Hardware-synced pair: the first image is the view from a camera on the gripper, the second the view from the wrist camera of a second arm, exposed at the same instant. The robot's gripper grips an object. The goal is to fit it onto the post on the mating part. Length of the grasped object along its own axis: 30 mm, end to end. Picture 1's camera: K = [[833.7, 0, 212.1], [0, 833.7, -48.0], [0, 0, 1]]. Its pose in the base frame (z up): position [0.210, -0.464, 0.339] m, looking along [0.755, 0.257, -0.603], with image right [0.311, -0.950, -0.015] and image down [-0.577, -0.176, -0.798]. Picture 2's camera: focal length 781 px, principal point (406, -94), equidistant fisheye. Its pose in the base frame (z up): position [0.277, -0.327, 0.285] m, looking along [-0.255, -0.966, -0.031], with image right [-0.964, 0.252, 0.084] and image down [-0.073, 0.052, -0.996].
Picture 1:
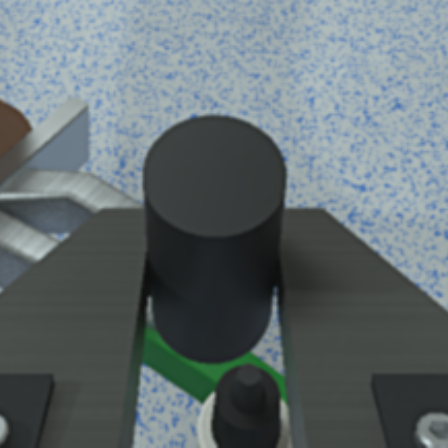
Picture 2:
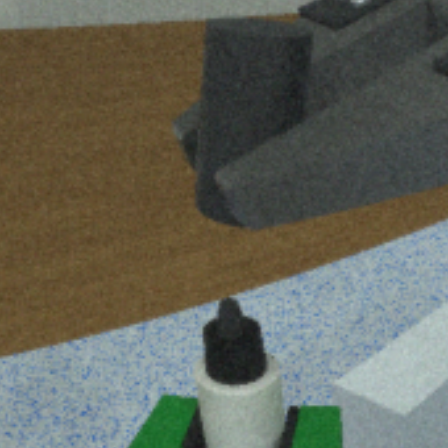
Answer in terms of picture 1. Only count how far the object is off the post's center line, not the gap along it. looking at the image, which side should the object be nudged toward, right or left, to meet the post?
right
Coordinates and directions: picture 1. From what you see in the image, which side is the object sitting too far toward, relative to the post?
The left
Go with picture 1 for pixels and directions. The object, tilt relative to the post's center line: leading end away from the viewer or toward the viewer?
away
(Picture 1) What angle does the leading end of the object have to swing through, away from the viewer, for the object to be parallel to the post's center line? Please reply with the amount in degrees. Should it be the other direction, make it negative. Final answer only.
-8
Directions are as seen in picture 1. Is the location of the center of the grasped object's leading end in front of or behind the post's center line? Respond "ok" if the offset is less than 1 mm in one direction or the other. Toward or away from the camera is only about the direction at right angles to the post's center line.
in front
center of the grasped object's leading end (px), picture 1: (211, 303)
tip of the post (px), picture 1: (249, 374)
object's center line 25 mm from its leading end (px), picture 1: (214, 196)
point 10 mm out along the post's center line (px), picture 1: (251, 334)
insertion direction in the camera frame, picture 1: [-0.01, 0.85, 0.53]
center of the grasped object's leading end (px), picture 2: (246, 208)
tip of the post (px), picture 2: (228, 302)
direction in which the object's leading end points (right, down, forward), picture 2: [-0.10, 0.99, -0.01]
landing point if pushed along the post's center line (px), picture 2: (256, 315)
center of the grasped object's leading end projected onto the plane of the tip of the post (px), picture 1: (210, 390)
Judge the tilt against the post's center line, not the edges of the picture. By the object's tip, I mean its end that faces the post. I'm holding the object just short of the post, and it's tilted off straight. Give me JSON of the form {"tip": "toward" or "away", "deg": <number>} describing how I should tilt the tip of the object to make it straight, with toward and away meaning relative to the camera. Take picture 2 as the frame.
{"tip": "away", "deg": 2}
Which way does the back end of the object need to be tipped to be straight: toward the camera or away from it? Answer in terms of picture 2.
The back end needs to be tipped toward the camera.
